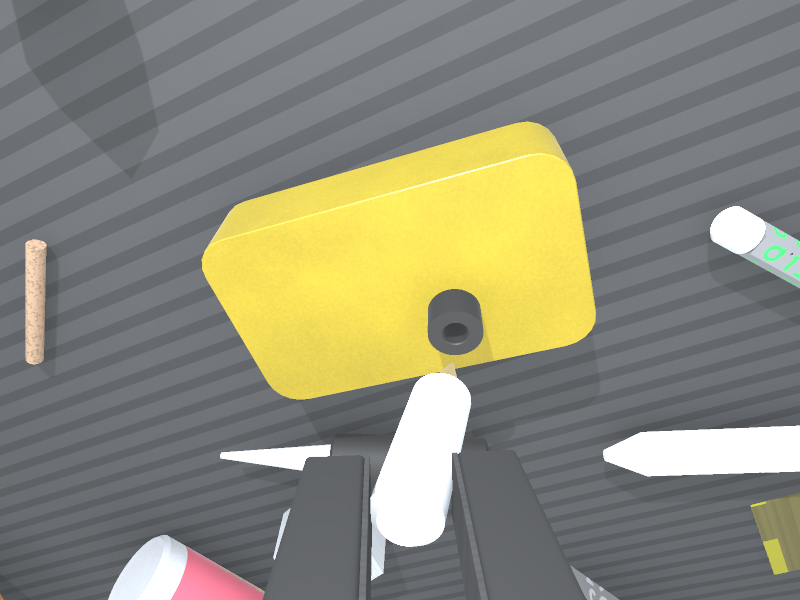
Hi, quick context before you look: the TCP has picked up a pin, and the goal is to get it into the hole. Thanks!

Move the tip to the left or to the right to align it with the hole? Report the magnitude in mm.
right, 1.3 mm
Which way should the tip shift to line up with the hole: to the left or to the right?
right
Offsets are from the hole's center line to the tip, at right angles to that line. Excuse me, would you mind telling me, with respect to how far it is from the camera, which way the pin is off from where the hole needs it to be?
Too near the camera
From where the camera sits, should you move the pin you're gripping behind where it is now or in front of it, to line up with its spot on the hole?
Behind
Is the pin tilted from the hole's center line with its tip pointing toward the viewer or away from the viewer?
away
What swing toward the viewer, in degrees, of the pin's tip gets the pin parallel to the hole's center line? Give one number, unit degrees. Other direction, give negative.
11.4
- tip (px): (451,363)
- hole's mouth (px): (455,333)
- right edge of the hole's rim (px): (468,333)
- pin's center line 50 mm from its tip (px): (403,523)
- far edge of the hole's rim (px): (456,344)
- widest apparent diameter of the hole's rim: 26 px
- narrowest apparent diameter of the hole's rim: 20 px
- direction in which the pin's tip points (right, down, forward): [0.23, -0.40, 0.89]
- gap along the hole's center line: 13.2 mm
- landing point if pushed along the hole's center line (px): (450,328)
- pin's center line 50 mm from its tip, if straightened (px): (462,568)
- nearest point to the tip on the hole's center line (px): (457,368)
